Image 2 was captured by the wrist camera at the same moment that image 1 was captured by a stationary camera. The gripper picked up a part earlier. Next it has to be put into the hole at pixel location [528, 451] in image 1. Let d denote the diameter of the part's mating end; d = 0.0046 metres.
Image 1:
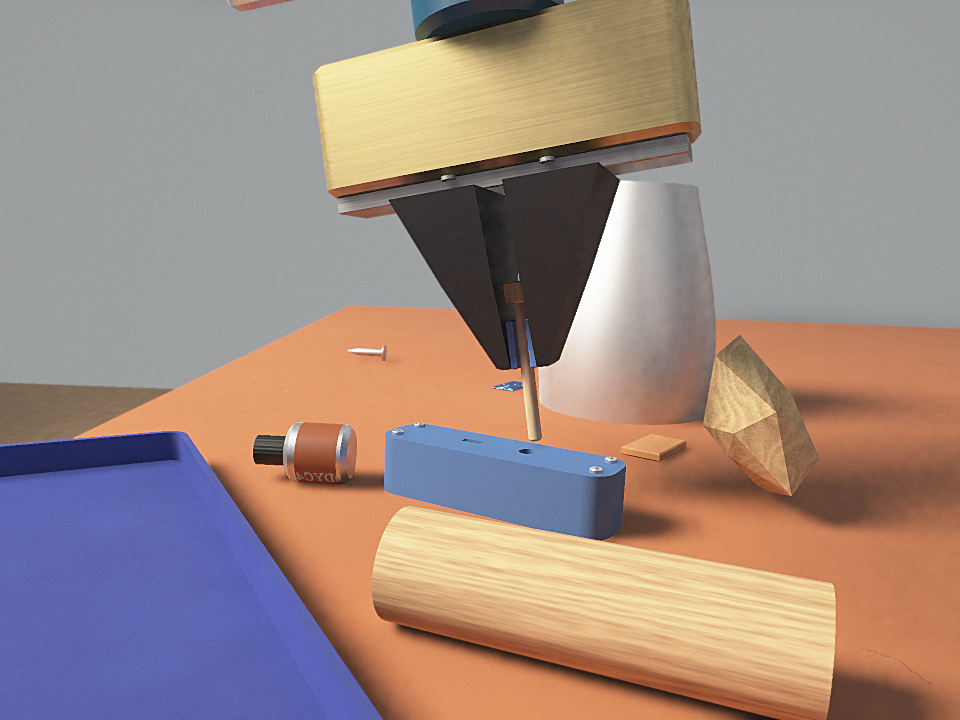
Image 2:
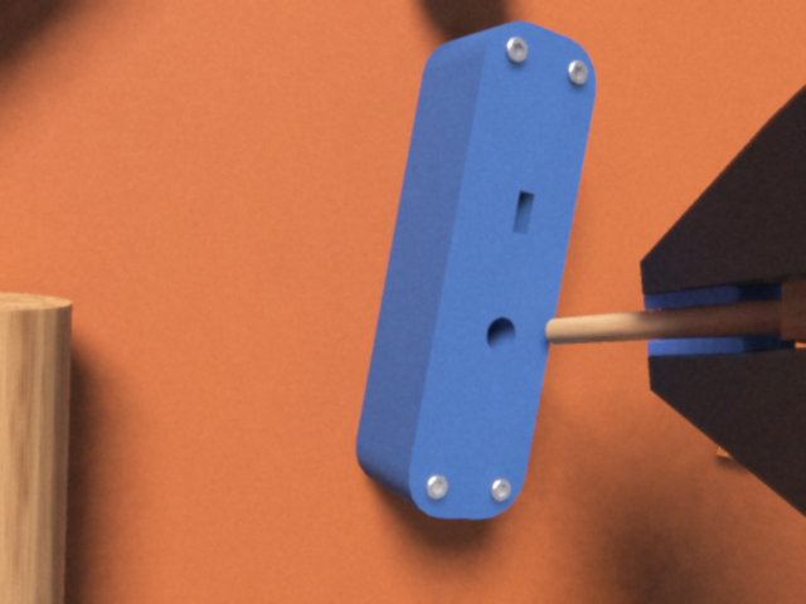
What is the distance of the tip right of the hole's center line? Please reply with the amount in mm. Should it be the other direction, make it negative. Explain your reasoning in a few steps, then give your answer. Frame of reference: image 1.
Tip at (535, 440), hole at (528, 451)
Gap along the axis ≈ 1.4 mm
Pushed straight in, it lands at (535, 444)
Its miss has a component of 7.0 px right
Scale that way ≈ 2.96 px/mm
Offset = 7.0 / 2.96 = 2.4 mm
Answer: 2.4
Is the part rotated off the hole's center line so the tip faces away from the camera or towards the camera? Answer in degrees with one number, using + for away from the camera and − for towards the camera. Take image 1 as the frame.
-4
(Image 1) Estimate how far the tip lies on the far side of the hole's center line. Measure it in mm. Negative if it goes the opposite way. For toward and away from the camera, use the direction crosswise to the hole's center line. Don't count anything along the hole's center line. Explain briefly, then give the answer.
Image 1: tip at (535, 440), hole at (528, 451)
Image 2: tip at (553, 331), hole at (501, 334)
Let g be the gap along the axis, d the offset away from image 1's camera, and s the offset to the right in image 1
s ≈ 2.4 mm
In image 1 it looks 4.0 mm out along the axis: 0.96 g + 0.27 d = 4.0
In image 2 it looks 8.8 mm out along the axis: 0.6 g + 0.71 d + 0.38 s = 8.8
Solving: g = 1.4 mm, d = 10.0 mm
Answer: 10.0
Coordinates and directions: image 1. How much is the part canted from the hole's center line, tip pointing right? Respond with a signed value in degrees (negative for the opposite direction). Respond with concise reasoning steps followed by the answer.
Tip at (535, 440)
50 mm back along its center line: (519, 295)
If it were straight, that would be at (543, 295)
The difference has a component of 24.2 px left
At about 2.97 px/mm, that's 24.2 / 2.97 = 8.1 mm
Its back end leans asin(8.1 / 50) = 9° that way, so its tip points right
Answer: 9
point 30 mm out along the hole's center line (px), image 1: (532, 362)
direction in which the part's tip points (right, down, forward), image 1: [0.12, 0.99, 0.07]
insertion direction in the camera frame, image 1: [-0.04, 0.99, 0.16]
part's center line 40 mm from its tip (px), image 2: (746, 318)
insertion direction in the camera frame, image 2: [-0.49, -0.10, 0.87]
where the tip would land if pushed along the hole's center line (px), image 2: (548, 330)
